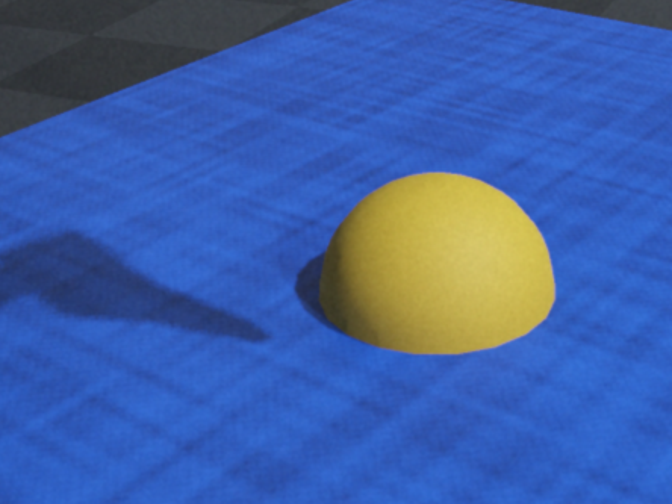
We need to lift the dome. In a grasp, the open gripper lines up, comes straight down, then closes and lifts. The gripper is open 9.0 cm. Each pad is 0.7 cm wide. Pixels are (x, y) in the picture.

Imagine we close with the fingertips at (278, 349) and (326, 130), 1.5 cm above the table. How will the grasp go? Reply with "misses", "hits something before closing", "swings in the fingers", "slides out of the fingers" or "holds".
misses
